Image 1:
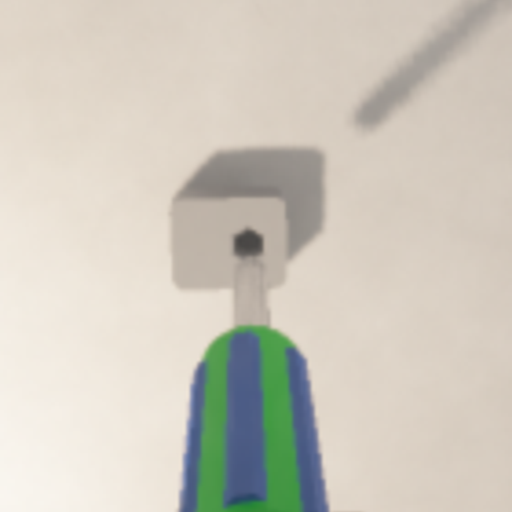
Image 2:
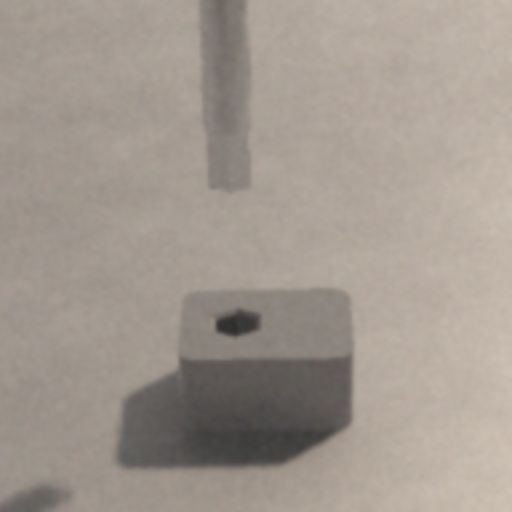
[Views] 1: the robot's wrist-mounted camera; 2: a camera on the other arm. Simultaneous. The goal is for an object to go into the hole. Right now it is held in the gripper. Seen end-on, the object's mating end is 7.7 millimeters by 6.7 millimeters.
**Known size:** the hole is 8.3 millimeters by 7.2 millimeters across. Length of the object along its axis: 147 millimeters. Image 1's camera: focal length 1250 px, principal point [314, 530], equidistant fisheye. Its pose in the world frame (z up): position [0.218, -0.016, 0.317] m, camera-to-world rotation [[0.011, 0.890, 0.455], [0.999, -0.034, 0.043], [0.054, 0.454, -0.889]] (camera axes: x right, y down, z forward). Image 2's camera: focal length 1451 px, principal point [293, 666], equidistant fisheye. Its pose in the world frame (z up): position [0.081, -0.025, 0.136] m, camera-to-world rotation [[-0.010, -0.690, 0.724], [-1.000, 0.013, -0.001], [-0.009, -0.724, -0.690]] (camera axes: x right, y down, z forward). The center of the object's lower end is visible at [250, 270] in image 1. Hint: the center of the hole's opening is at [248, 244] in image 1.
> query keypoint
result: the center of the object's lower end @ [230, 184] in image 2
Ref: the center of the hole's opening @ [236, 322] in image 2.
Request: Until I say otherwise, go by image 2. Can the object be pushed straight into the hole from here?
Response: Yes. It's lined up and straight, so slide it straight in.
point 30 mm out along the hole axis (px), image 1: [249, 276]
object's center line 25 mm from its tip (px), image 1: [250, 301]
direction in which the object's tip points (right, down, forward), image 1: [-0.05, -0.46, 0.89]
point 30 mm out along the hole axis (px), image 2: [230, 159]
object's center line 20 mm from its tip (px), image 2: [226, 67]
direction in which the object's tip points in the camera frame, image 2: [0.01, 0.73, 0.69]
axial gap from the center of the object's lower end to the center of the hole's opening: 26 mm
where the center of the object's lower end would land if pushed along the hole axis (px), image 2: [235, 322]
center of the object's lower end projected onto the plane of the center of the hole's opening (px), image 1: [249, 244]
